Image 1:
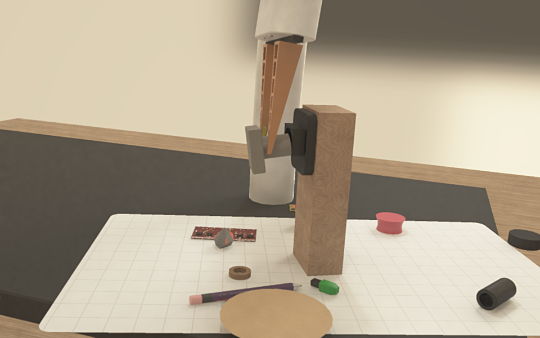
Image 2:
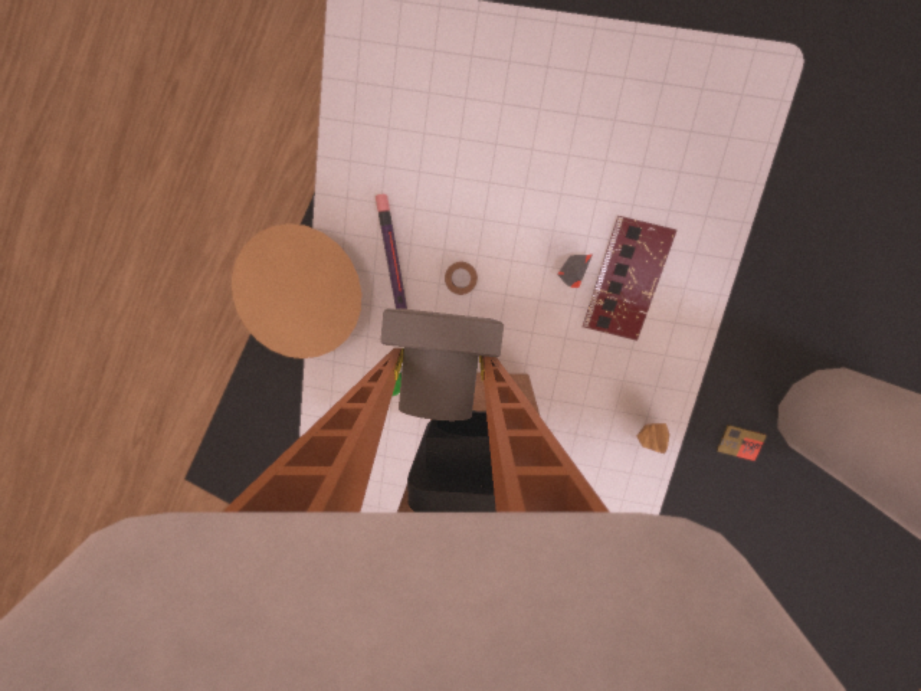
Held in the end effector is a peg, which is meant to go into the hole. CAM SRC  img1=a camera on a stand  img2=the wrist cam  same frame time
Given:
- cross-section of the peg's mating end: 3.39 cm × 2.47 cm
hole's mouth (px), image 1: (288, 138)
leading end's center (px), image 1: (288, 144)
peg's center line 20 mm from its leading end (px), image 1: (271, 146)
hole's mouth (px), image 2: (474, 423)
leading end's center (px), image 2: (435, 412)
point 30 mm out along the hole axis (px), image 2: (476, 359)
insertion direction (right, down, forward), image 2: [-0.01, 0.97, 0.24]
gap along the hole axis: 3.6 mm
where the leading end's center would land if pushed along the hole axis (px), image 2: (435, 419)
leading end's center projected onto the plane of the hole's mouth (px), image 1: (291, 144)
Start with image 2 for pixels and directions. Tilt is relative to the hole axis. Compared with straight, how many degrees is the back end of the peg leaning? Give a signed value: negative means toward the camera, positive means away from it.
+8°
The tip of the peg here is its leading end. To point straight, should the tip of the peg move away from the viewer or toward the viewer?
away
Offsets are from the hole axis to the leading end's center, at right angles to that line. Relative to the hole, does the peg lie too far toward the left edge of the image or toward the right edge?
It lies too far toward the left edge.
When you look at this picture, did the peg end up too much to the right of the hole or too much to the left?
left
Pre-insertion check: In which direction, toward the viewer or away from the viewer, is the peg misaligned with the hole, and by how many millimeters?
Away from the viewer, 4.5 mm
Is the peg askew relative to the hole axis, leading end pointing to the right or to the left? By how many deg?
left, 6°
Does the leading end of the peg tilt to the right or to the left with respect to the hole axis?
left
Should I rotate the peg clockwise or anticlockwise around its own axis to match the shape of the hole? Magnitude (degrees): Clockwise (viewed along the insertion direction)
clockwise, 5°
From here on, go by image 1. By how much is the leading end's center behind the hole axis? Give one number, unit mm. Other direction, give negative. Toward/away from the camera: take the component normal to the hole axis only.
-17.5
